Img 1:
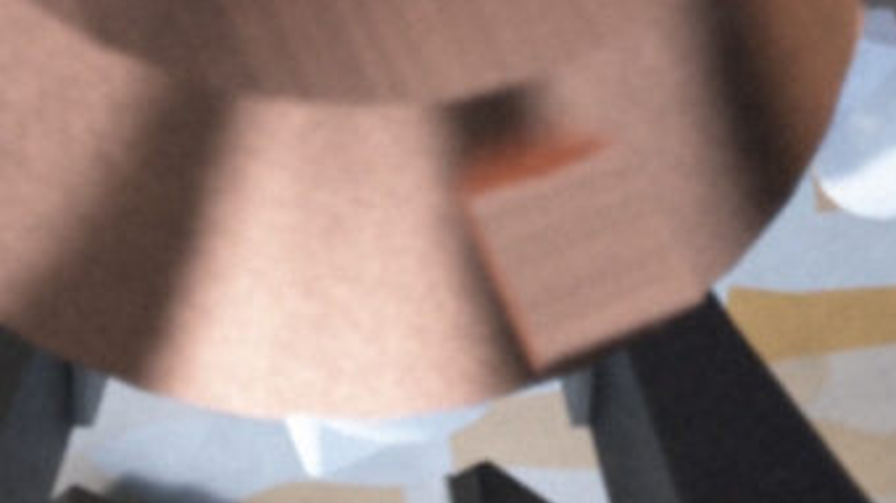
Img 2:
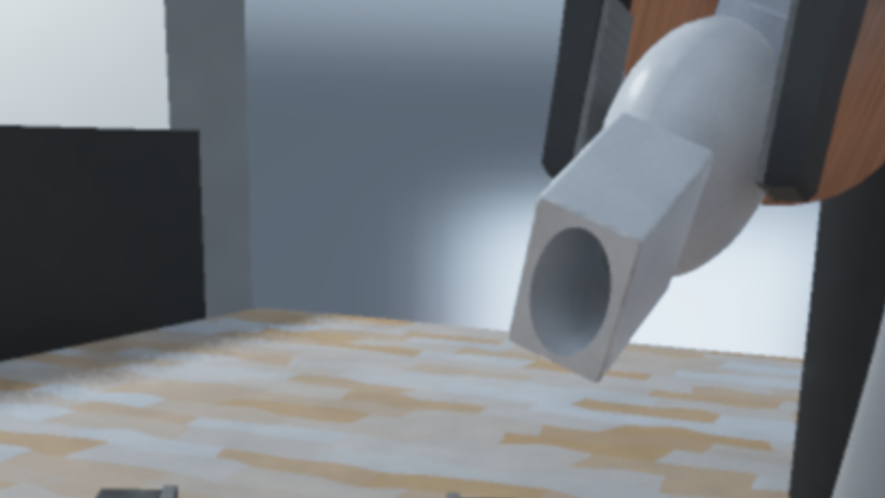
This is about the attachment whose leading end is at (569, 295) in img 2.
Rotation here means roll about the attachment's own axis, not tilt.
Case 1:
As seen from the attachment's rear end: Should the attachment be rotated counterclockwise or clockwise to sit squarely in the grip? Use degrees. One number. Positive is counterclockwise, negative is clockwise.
-23

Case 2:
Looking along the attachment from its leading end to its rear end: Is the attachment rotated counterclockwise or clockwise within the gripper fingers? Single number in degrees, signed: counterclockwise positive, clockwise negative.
-23

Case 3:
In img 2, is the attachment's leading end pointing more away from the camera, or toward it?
Toward

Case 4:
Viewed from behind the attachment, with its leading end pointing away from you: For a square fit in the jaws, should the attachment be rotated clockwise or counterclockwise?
Clockwise

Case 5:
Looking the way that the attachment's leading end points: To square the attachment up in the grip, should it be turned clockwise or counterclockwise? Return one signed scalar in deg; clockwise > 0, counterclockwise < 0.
+23

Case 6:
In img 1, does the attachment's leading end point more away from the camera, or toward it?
Away
